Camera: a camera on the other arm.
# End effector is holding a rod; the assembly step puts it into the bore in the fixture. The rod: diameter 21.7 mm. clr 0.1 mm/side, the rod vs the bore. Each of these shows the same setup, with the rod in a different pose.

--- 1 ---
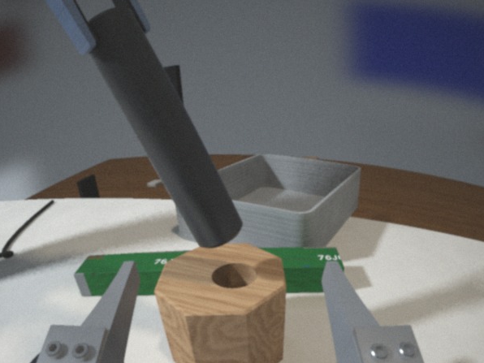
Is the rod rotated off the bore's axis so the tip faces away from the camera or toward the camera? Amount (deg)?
2 degrees toward

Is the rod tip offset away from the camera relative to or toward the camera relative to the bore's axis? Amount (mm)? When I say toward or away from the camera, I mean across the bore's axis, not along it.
1.1 mm toward

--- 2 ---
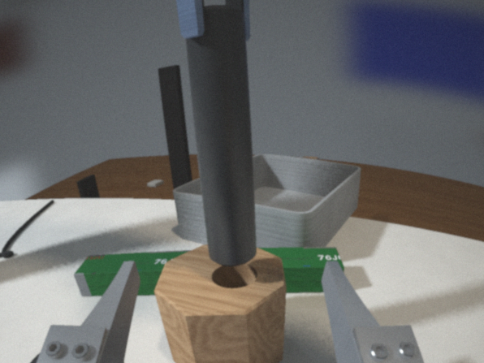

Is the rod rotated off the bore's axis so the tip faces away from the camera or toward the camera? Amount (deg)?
0 degrees

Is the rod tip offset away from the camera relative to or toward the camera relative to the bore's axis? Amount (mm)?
0.0 mm

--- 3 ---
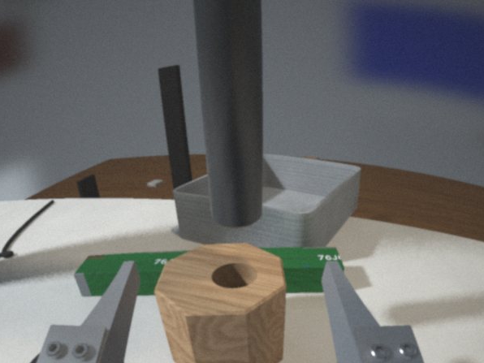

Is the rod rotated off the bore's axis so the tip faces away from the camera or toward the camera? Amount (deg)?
10 degrees away

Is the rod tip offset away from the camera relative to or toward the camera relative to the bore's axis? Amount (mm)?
0.8 mm away

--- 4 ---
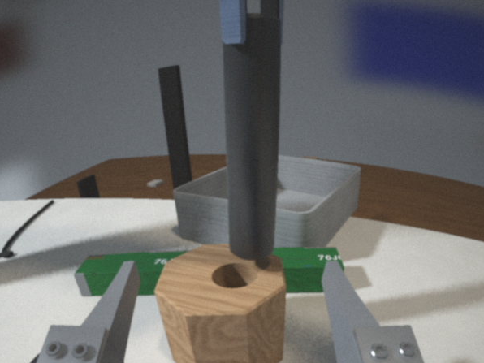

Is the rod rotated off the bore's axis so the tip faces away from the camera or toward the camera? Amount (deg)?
4 degrees away

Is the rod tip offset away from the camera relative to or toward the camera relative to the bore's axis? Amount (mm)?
9.4 mm away

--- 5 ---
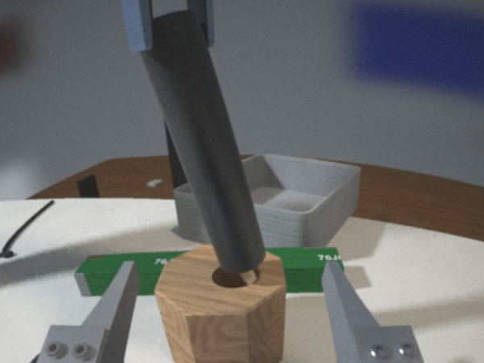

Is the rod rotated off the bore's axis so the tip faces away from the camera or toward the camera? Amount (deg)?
7 degrees away

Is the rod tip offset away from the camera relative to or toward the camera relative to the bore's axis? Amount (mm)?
1.6 mm toward

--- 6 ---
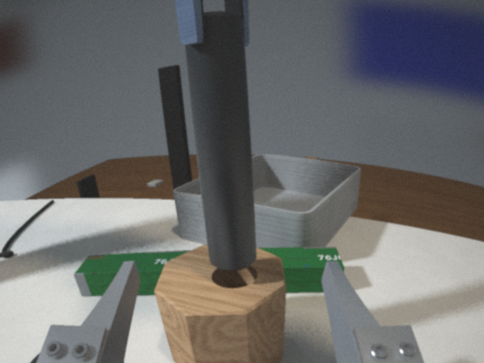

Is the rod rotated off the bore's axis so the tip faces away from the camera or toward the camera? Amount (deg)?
0 degrees

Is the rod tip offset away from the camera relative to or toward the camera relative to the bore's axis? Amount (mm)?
0.0 mm

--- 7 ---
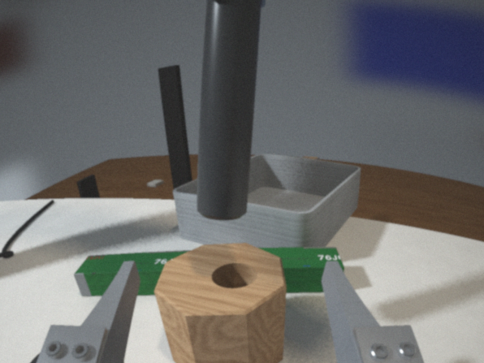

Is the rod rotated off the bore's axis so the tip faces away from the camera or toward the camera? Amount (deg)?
6 degrees toward

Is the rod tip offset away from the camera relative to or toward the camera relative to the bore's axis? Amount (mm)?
3.1 mm away

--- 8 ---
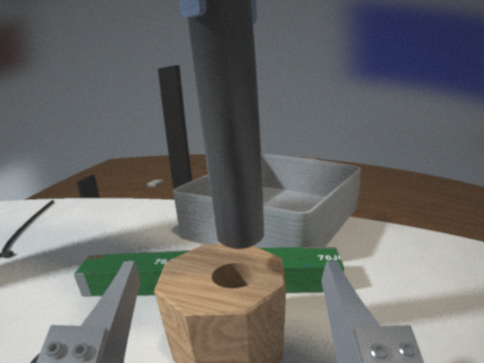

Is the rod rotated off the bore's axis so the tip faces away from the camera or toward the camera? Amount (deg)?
8 degrees away

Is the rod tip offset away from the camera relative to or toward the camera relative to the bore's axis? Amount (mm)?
5.2 mm away
